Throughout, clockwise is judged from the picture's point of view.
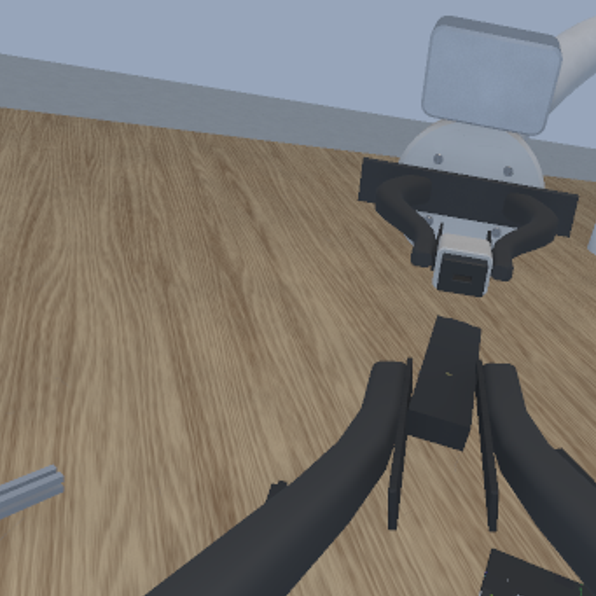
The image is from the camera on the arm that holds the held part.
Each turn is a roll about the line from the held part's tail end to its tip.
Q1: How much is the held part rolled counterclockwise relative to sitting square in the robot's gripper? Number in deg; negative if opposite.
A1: -14.9
